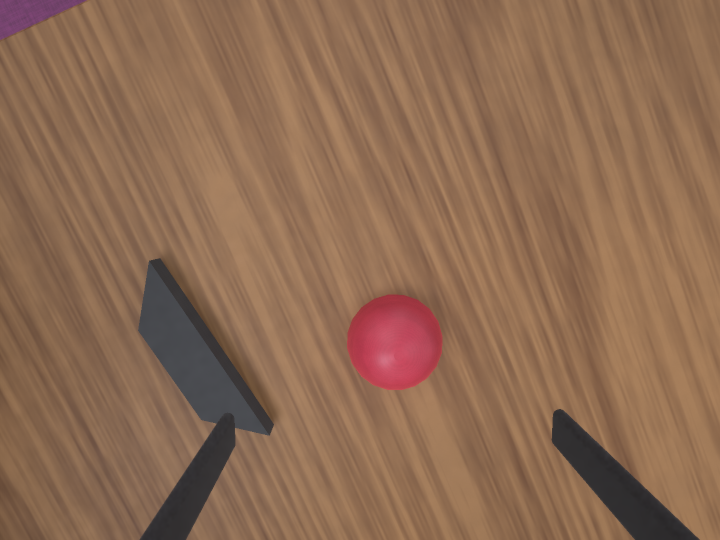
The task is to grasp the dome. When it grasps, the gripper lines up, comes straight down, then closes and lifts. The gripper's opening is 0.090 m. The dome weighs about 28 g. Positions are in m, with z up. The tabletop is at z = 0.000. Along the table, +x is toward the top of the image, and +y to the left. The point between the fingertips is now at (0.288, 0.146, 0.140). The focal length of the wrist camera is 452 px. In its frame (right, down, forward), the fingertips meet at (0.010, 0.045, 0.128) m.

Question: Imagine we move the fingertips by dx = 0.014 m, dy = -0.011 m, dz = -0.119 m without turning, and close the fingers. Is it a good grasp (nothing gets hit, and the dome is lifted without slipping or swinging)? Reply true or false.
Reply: false

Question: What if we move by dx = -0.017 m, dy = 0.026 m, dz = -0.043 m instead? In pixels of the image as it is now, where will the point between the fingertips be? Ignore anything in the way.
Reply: (316, 418)

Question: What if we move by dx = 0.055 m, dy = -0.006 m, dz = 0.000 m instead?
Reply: (417, 235)

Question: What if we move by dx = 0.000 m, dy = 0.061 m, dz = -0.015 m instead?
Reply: (198, 407)

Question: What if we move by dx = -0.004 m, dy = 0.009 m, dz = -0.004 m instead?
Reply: (363, 435)

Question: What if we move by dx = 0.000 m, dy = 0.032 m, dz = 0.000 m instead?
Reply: (280, 429)

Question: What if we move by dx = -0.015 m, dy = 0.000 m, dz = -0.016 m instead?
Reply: (389, 450)

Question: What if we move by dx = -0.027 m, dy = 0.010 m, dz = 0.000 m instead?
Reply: (360, 516)

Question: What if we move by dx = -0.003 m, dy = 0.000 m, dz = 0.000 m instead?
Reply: (393, 438)
